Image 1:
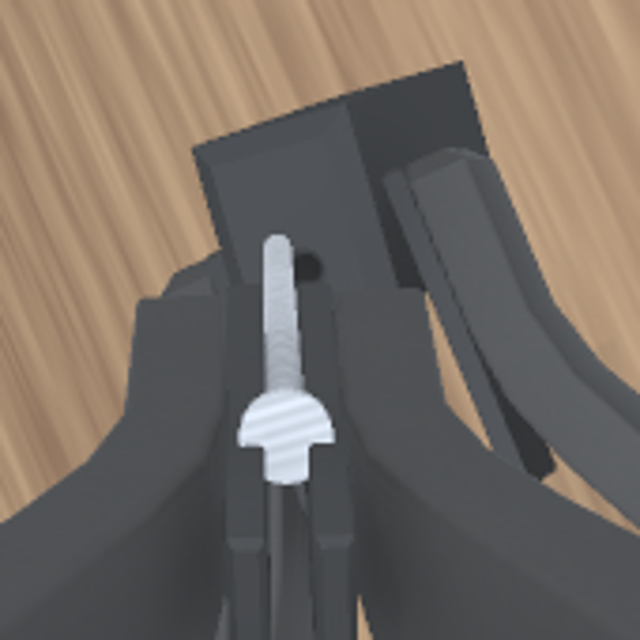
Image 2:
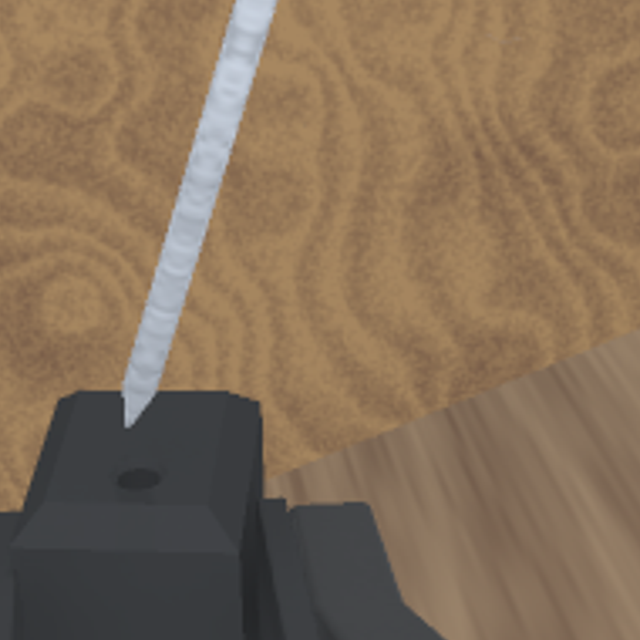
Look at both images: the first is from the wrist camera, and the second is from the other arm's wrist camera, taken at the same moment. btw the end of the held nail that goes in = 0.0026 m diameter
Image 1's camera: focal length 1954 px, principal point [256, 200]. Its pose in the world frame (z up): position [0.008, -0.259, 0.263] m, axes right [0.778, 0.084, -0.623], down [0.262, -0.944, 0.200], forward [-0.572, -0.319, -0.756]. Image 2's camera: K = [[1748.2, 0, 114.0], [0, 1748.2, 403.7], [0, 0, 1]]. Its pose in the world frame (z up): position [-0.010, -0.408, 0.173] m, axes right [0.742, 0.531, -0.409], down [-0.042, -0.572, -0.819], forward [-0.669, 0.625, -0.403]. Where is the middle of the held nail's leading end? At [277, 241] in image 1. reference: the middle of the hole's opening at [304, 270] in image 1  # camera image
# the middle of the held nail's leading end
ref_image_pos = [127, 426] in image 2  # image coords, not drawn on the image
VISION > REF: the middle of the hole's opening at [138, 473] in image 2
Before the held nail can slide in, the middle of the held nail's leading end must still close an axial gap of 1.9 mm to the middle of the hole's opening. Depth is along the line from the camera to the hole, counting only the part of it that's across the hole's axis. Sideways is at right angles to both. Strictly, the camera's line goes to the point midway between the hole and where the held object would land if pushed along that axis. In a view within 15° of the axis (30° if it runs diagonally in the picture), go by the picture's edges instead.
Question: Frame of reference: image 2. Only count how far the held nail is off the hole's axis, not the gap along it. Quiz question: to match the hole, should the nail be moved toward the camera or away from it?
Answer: Toward it
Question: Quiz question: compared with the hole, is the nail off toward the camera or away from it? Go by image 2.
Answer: Away from it
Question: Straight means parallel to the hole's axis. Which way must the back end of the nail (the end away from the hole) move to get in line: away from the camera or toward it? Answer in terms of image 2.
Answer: Away from the camera
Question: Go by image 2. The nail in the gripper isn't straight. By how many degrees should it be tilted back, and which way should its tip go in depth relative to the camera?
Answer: 8°, tip toward the camera
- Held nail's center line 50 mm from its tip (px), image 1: [282, 350]
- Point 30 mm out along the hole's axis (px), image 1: [198, 334]
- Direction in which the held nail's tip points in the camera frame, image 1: [0.00, -0.14, 0.99]
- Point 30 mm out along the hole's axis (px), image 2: [108, 97]
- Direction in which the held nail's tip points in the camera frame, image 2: [-0.23, 0.77, 0.60]
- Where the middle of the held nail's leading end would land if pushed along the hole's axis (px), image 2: [129, 447]
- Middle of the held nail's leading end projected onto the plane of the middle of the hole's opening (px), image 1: [283, 238]
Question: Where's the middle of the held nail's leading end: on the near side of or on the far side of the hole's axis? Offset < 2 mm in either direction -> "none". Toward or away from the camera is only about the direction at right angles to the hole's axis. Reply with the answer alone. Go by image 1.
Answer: none
